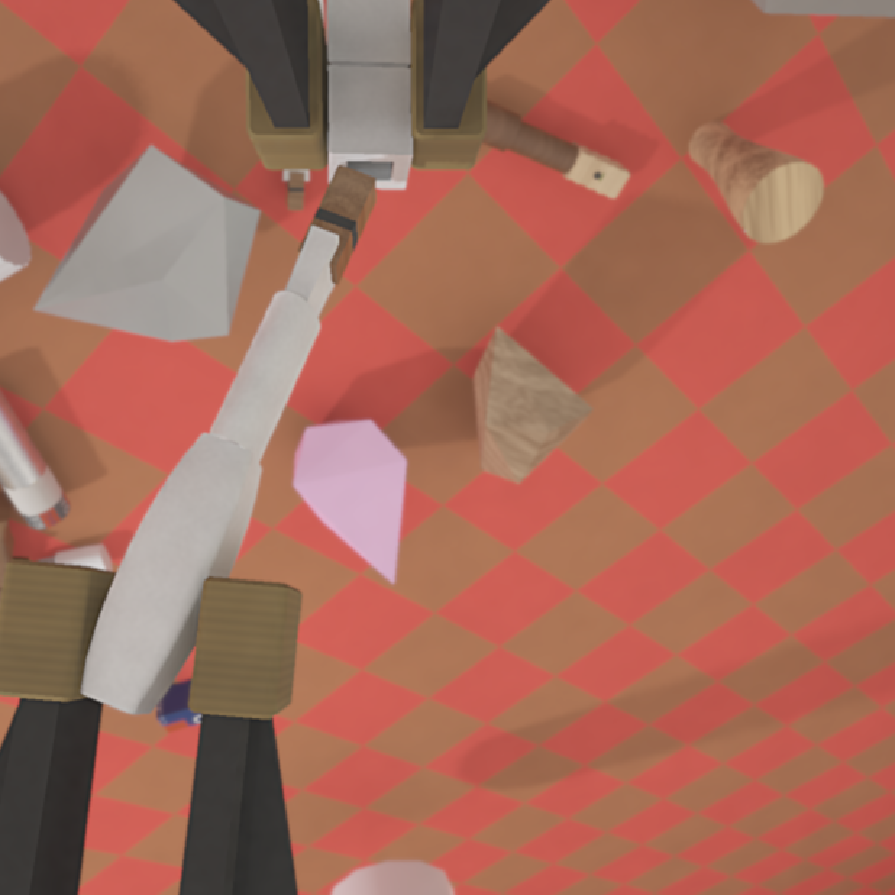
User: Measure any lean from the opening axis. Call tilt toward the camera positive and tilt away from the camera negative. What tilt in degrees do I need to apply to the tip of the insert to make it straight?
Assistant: +10°
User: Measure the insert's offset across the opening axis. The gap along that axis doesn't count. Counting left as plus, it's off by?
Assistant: 1 mm
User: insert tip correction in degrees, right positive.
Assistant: -23
